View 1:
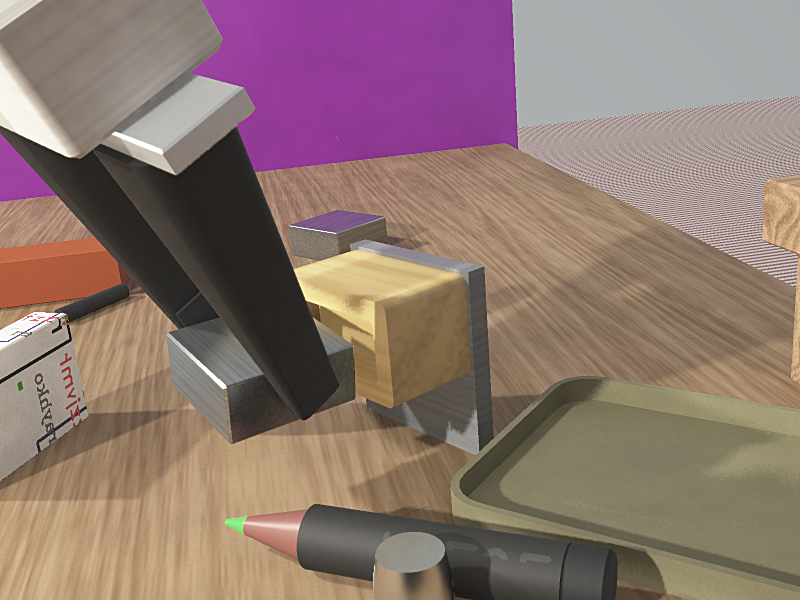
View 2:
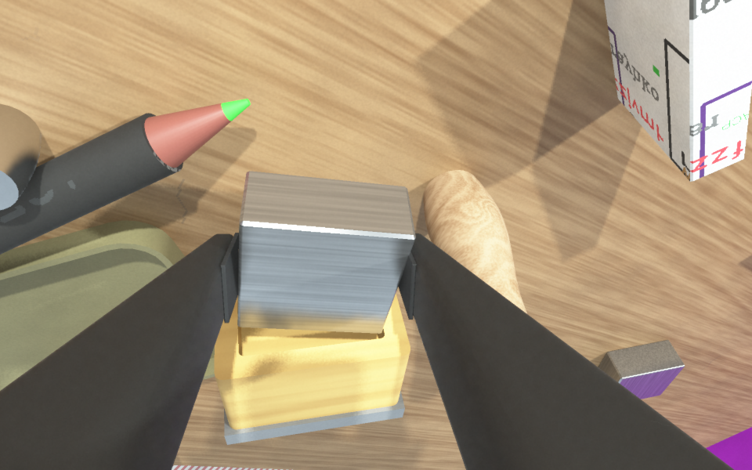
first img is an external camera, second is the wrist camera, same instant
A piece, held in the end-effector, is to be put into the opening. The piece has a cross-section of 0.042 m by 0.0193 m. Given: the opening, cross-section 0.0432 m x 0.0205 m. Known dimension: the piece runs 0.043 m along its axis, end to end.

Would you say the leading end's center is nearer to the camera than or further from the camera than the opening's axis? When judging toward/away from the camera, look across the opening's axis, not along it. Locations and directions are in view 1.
further
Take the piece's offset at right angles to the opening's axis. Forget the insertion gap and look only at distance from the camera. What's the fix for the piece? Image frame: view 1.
Move it toward the camera.
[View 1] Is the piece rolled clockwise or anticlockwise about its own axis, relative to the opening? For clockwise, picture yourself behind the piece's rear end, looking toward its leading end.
clockwise
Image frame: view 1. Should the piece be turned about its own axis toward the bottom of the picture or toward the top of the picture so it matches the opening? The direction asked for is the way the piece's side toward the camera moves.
up
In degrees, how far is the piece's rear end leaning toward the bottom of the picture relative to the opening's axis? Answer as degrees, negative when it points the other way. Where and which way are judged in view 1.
-2.6
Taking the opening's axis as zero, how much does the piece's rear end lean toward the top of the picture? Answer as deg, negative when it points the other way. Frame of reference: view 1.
2.6
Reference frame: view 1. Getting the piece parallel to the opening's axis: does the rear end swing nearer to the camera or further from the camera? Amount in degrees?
6.2 degrees nearer
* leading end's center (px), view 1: (320, 346)
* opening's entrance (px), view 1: (332, 337)
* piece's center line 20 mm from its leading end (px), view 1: (264, 364)
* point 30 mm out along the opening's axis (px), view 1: (253, 367)
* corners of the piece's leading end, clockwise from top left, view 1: (288, 300), (353, 345), (355, 396), (291, 347)
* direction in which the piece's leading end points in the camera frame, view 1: [0.82, -0.25, 0.52]
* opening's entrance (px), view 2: (310, 317)
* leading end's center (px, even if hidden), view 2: (311, 304)
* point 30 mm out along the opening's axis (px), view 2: (308, 254)
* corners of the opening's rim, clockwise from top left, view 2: (237, 298), (372, 284), (385, 337), (238, 356)
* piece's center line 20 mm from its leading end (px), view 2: (319, 262)
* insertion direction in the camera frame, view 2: [-0.08, 0.68, 0.73]
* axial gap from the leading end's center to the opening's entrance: 0.004 m
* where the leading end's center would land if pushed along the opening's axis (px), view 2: (311, 313)
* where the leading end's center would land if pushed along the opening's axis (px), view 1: (331, 342)
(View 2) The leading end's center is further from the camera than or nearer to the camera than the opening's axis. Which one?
further
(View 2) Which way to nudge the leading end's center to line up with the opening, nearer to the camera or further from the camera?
nearer
